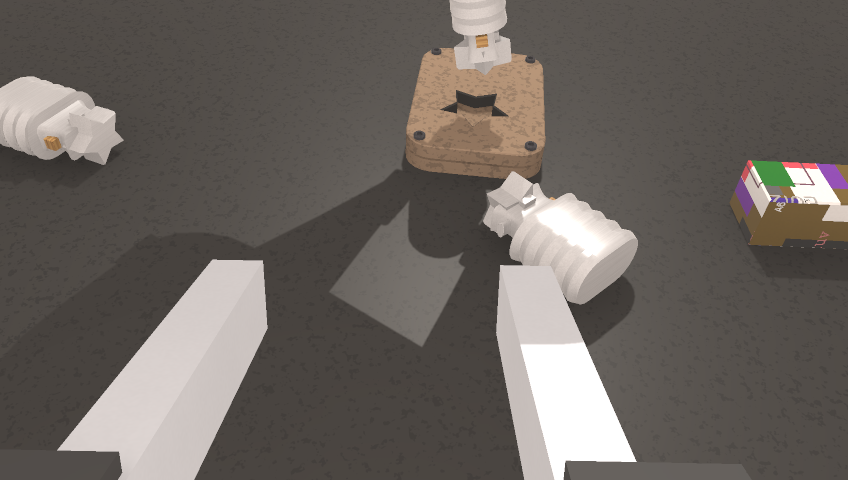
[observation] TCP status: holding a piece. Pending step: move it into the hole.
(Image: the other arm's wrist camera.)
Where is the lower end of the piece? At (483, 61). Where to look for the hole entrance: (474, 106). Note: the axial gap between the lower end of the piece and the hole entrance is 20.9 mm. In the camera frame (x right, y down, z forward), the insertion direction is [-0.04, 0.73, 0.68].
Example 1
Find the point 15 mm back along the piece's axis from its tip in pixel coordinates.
(479, 23)
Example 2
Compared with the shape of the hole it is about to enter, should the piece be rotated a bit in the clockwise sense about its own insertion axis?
Yes
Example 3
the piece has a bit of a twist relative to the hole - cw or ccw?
ccw
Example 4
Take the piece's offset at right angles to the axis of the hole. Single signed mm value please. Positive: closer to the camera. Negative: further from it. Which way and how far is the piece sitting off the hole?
2.4
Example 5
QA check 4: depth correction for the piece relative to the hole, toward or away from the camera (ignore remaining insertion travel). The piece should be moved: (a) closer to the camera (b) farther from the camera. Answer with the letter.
b
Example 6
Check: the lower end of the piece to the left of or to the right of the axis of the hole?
Right
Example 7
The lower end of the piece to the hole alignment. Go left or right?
Left
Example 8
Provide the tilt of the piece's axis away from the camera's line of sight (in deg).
60.9
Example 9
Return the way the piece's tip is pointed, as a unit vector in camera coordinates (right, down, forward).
[0.15, 0.72, 0.68]
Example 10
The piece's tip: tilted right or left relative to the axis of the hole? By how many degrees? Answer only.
11.0 deg right
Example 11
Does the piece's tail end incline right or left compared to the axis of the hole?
Left
